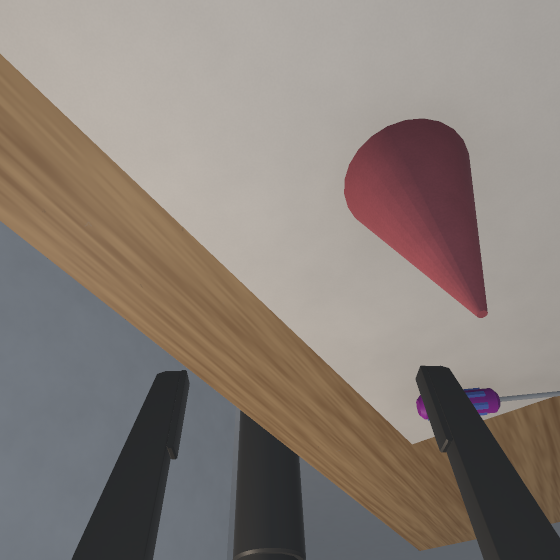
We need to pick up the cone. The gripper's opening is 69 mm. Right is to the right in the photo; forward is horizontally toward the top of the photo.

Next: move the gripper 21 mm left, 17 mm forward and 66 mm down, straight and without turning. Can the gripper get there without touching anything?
Yes.
